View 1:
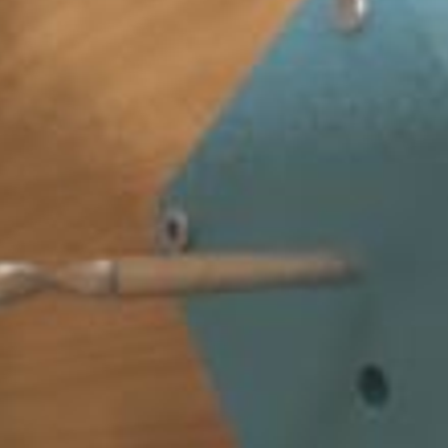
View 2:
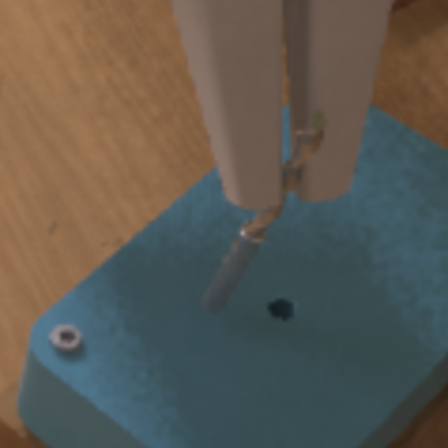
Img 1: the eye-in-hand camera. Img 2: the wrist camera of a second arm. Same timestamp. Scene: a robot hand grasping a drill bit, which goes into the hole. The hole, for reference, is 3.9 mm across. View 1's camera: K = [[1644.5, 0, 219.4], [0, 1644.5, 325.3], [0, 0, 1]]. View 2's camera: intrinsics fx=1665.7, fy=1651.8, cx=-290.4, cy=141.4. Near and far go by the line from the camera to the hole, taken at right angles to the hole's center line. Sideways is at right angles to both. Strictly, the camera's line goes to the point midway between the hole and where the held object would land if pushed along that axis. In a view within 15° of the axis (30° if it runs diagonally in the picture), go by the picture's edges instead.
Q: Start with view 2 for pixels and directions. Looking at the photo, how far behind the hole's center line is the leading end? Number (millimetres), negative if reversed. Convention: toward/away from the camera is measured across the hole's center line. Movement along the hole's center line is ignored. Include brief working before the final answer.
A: View 2: leading end at (212, 304), hole at (282, 308)
View 1: leading end at (358, 267), hole at (371, 388)
Let g be the gap along the axis, d the offset away from view 2's camera, and s the offset to the right in view 2
s ≈ -9.4 mm
In view 2 it looks -3.0 mm out along the axis: 0.63 g + 0.78 d + 0.02 s = -3.0
In view 1 it looks -0.1 mm out along the axis: 0.76 g - 0.47 d + 0.44 s = -0.1
Solving: g = 2.1 mm, d = -5.3 mm
Answer: -5.3
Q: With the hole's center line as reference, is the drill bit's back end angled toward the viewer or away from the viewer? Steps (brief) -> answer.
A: Leading end at (212, 304)
50 mm back along its center line: (315, 125)
If it were straight, that would be at (291, 69)
The difference has a component of 42.2 px toward the viewer
At about 5.74 px/mm, that's 42.2 / 5.74 = 7.4 mm
Its back end leans asin(7.4 / 50) = 9° that way, so its leading end points away from the viewer
Answer: toward
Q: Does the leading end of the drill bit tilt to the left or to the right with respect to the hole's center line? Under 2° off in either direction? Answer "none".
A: left
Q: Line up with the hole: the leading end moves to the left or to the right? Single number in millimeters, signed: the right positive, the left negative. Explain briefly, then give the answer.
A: Leading end at (212, 304), hole at (282, 308)
Gap along the axis ≈ 2.1 mm
Pushed straight in, it lands at (209, 312)
Its miss has a component of 67.4 px to the left
Scale that way ≈ 7.15 px/mm
Offset = 67.4 / 7.15 = 9.4 mm
Answer: +9.4
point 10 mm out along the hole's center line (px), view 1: (280, 399)
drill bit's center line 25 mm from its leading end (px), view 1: (83, 280)
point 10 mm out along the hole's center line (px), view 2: (298, 268)
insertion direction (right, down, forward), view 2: [0.03, 0.66, 0.75]
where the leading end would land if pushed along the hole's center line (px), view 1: (376, 266)
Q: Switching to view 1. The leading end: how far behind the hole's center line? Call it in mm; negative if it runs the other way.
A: -2.1
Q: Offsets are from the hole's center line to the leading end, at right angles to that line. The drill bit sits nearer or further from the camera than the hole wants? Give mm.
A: Nearer, 2.1 mm.
